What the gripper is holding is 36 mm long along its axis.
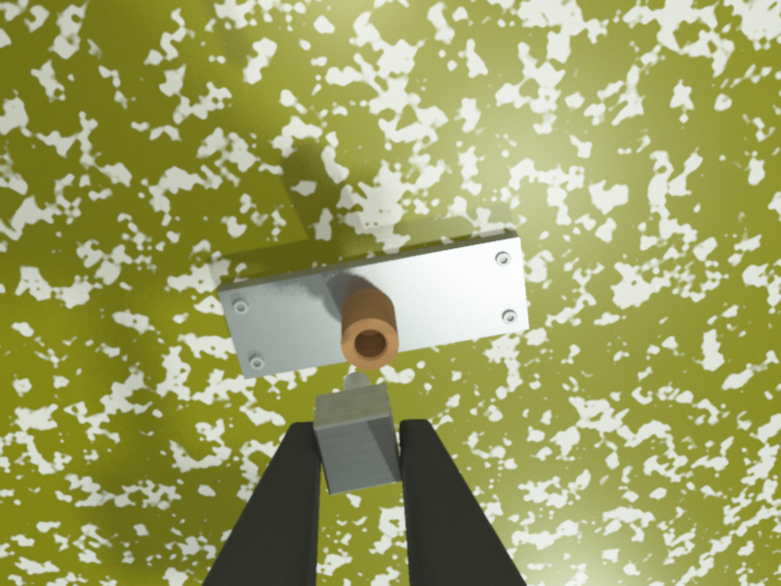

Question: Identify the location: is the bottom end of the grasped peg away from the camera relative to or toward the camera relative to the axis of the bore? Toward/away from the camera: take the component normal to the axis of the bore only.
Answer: Away
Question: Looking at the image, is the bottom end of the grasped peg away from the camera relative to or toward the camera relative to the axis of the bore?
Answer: Away
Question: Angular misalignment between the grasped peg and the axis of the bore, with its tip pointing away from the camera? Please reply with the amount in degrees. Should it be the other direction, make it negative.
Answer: 8.7
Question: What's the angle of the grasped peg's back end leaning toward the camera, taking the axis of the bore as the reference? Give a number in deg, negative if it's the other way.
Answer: 8.7
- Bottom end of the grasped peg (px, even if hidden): (356, 383)
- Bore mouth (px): (370, 344)
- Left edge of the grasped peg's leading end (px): (345, 384)
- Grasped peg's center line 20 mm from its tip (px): (357, 419)
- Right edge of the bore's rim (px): (386, 344)
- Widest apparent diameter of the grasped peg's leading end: 22 px
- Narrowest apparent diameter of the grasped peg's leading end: 21 px
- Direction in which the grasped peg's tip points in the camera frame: [-0.06, -0.27, 0.96]
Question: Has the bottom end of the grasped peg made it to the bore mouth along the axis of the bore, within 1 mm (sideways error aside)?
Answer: No
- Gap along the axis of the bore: 17.5 mm
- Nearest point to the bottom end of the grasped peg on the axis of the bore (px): (371, 378)
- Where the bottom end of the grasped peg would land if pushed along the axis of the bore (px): (356, 349)
